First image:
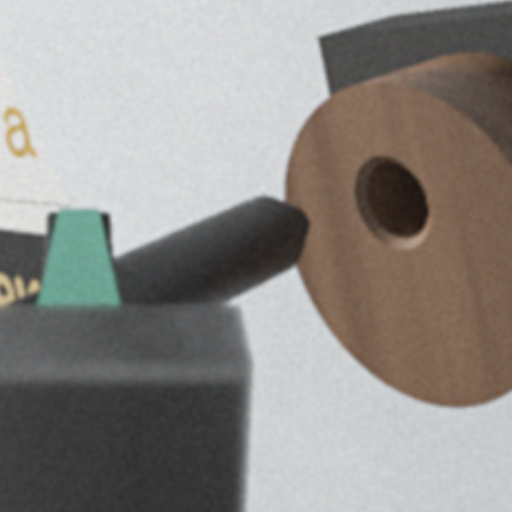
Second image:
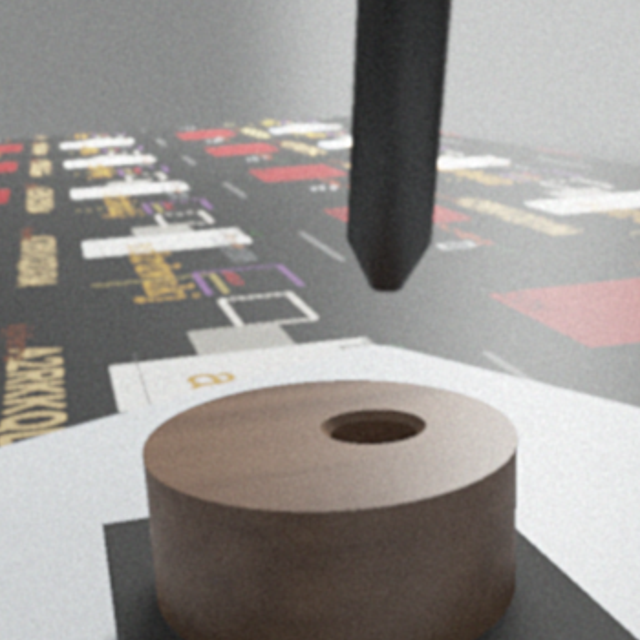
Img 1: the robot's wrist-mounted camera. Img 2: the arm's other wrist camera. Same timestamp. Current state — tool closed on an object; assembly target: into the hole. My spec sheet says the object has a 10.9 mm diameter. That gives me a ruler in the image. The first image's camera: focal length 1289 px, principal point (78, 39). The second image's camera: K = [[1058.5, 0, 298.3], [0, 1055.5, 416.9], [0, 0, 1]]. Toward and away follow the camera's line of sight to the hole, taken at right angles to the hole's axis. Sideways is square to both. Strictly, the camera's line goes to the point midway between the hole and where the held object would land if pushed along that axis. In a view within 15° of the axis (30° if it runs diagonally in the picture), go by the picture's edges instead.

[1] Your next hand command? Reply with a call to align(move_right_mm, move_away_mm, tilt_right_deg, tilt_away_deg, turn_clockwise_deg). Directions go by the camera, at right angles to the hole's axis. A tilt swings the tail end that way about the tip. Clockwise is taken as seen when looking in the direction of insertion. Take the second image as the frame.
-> align(-2.2, -1.2, -5, 11, 0)
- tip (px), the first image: (296, 221)
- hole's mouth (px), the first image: (391, 202)
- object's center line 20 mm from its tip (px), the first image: (210, 262)
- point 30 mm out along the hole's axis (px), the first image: (243, 263)
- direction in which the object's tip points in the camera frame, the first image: [0.67, -0.16, 0.72]
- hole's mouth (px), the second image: (373, 426)
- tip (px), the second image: (386, 286)
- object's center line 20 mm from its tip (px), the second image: (395, 131)
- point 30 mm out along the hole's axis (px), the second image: (365, 199)
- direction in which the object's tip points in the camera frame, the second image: [-0.02, 0.87, 0.50]
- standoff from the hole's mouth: 18.7 mm
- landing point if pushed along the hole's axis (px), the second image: (389, 422)
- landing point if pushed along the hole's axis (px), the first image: (385, 186)
